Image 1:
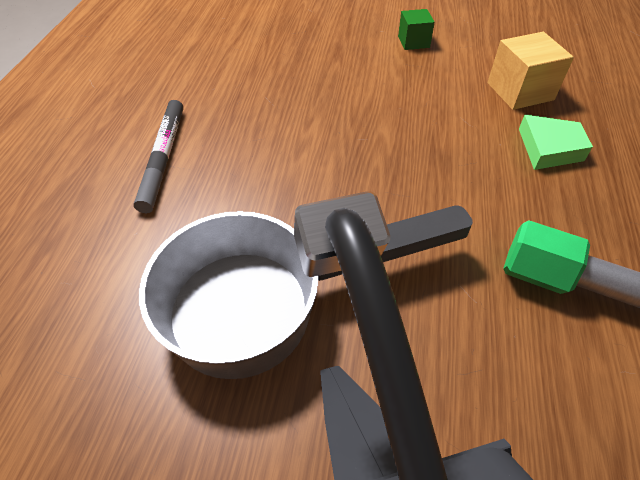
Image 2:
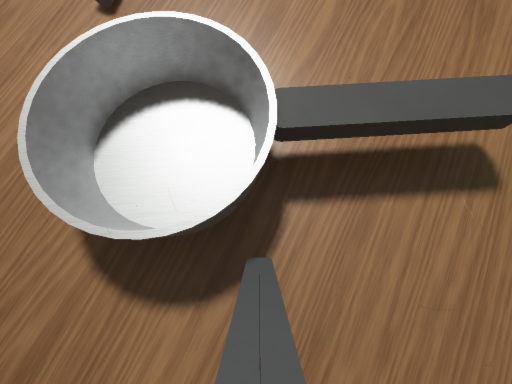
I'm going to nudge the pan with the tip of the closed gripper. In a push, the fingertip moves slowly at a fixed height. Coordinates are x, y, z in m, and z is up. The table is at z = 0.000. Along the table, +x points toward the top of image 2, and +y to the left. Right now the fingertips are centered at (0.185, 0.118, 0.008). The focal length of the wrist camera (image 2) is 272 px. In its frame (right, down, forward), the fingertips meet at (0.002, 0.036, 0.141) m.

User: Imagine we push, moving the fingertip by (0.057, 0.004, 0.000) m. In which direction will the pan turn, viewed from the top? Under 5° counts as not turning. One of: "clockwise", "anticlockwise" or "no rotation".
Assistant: anticlockwise

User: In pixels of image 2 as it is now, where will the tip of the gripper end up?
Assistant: (252, 158)

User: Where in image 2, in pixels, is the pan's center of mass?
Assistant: (187, 137)

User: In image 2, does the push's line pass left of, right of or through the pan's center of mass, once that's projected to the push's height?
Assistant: Right of it
